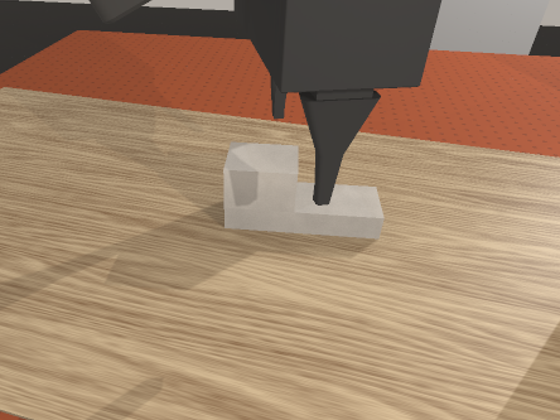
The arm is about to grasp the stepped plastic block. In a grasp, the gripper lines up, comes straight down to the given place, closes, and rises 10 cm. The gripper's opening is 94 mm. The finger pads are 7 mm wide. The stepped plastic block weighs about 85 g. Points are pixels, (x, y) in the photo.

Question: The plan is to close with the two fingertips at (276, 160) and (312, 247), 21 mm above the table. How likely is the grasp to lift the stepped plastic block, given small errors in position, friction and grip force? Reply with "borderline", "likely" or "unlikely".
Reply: borderline
